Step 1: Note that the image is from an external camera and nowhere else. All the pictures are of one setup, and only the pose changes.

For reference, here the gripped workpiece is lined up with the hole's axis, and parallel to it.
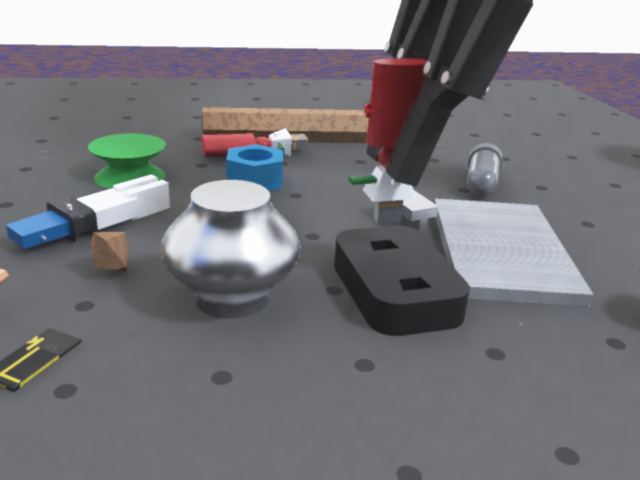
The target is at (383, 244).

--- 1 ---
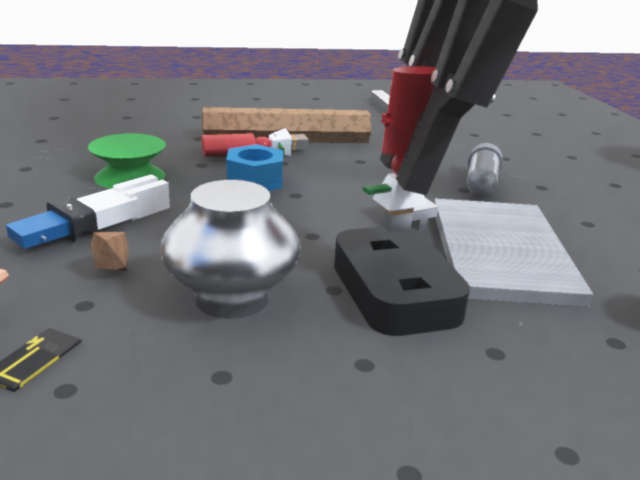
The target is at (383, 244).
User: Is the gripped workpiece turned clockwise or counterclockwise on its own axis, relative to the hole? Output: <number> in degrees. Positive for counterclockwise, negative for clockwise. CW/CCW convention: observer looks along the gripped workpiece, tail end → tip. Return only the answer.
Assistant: 12

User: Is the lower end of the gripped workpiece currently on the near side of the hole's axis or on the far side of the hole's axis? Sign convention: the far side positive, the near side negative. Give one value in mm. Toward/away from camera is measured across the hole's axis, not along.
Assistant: -1

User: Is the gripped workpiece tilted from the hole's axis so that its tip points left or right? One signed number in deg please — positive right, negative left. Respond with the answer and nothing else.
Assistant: -2

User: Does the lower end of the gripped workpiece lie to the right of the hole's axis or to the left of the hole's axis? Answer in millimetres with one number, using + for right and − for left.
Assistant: 4

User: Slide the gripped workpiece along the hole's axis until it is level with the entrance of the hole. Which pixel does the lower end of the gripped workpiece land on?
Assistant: (392, 247)

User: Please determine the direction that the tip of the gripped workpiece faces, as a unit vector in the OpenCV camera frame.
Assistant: [-0.09, 0.88, 0.46]

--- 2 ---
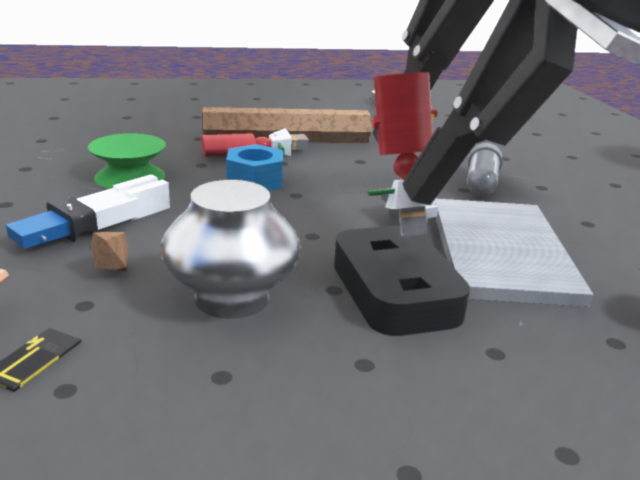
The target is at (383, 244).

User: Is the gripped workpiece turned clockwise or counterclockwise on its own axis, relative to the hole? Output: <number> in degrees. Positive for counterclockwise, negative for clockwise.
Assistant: -7

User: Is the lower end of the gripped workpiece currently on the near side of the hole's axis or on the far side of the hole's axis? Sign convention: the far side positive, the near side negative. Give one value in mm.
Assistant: 0

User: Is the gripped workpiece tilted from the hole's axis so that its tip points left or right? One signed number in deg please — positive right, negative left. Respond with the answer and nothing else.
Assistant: 11

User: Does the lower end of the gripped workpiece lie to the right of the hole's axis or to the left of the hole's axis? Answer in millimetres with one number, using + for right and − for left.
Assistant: 12

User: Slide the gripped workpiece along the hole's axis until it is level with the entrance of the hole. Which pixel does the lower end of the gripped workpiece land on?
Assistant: (410, 248)

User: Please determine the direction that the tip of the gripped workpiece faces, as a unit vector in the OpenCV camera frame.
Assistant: [0.09, 0.99, 0.13]

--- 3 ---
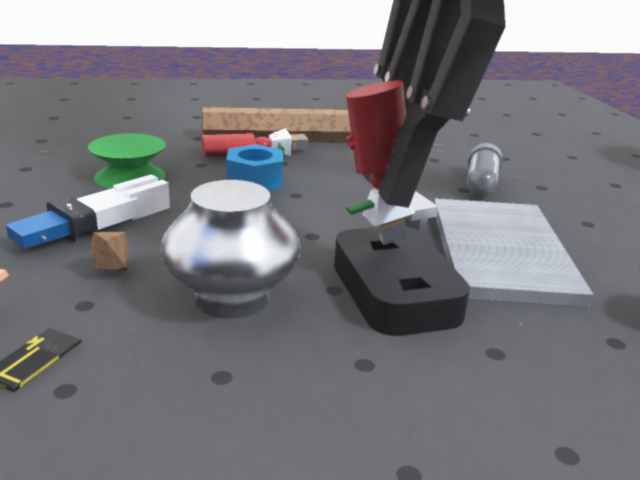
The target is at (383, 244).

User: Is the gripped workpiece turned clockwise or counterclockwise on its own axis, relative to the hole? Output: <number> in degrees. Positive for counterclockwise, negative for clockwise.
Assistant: 5

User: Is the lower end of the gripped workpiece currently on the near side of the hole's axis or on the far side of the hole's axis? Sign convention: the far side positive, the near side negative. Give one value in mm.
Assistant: 1

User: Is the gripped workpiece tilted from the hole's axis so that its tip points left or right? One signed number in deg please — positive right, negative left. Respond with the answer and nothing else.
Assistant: 11

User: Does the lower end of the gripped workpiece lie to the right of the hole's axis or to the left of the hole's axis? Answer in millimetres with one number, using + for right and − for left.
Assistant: 3

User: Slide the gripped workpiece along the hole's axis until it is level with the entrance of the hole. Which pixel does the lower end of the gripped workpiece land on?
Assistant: (390, 244)

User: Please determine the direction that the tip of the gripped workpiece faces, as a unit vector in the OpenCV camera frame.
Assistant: [0.15, 0.85, 0.50]

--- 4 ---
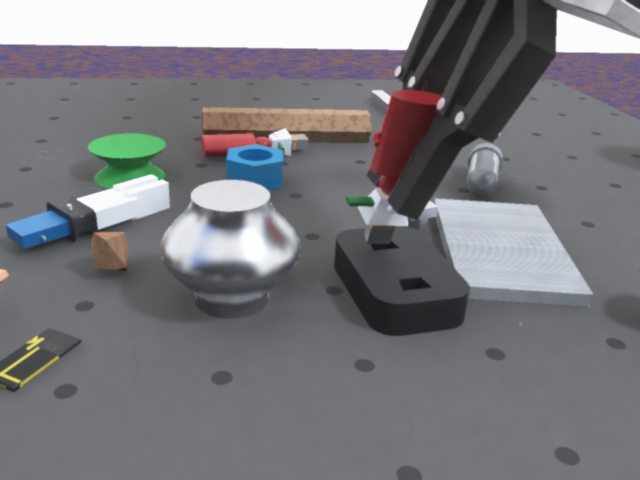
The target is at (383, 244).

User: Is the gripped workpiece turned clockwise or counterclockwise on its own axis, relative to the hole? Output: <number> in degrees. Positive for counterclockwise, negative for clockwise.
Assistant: -1

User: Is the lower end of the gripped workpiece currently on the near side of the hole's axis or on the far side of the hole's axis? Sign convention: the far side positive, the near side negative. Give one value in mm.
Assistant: -2

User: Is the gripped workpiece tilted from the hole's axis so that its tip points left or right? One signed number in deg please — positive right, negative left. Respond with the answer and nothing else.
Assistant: -10

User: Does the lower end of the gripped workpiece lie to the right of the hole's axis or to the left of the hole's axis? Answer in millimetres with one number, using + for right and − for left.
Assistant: -4

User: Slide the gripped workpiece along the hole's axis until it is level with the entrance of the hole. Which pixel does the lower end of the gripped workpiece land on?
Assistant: (374, 245)

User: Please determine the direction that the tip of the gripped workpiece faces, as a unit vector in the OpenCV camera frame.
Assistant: [-0.20, 0.79, 0.58]

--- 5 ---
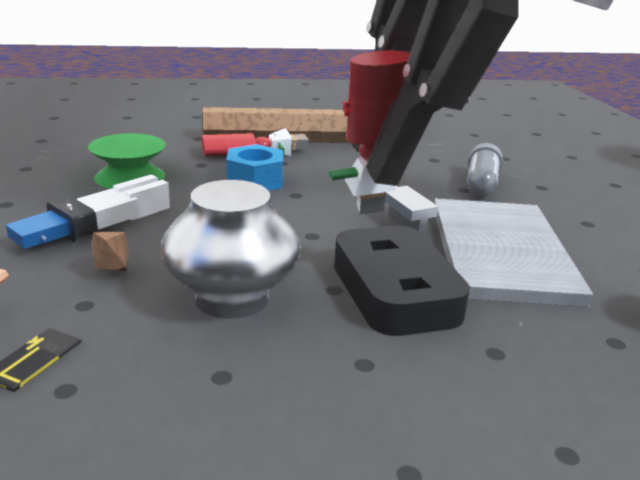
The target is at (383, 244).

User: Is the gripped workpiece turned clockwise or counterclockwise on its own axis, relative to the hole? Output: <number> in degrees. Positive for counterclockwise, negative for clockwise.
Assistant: 0

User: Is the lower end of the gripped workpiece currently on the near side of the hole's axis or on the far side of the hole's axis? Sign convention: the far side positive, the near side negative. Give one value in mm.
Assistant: -1

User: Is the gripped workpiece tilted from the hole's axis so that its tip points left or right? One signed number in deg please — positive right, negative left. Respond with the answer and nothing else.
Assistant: 0

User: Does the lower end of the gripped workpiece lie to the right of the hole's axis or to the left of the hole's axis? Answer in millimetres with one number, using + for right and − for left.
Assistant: -8

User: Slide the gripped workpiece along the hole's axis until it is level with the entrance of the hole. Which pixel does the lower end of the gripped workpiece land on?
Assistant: (365, 244)

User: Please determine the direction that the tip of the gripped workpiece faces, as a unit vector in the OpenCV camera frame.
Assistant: [-0.02, 0.77, 0.64]

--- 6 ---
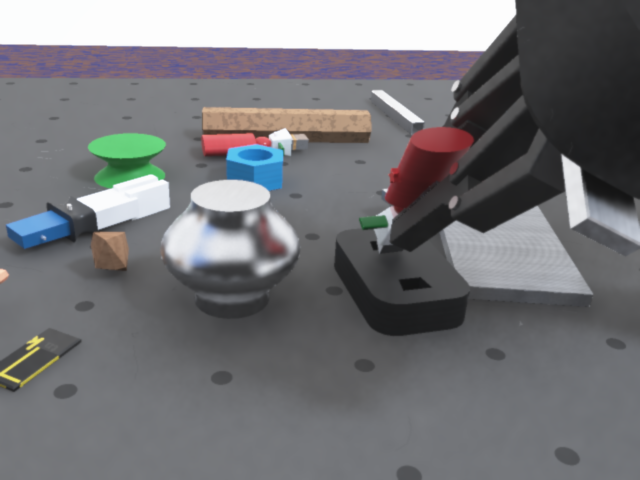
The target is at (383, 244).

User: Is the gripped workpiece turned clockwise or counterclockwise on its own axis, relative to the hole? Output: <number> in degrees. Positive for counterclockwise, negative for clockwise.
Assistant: 2

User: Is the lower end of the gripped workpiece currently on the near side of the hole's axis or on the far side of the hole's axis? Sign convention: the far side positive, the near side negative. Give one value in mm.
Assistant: -5

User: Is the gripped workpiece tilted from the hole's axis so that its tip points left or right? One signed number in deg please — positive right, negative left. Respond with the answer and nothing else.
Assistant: -12

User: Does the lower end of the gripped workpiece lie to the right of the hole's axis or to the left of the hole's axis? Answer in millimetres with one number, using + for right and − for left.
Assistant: 2

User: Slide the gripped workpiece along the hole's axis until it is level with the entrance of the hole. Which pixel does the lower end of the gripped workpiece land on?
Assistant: (387, 250)

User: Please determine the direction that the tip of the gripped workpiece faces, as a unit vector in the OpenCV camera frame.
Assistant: [-0.19, 0.55, 0.81]
